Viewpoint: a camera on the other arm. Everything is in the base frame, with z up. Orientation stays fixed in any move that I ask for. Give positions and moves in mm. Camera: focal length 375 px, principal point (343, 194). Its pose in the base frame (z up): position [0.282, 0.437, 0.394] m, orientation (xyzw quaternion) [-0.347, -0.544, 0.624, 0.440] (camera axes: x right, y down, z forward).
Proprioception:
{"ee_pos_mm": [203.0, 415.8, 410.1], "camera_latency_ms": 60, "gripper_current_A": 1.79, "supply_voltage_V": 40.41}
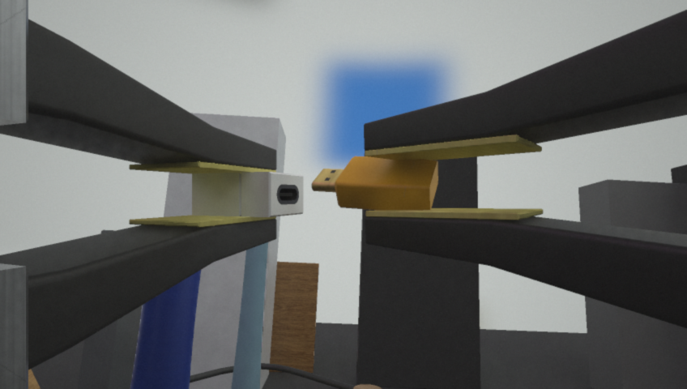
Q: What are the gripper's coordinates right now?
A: [203.0, 415.8, 410.1]
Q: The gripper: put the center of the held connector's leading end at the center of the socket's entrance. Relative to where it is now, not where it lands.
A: [-2.9, -9.5, -2.9]
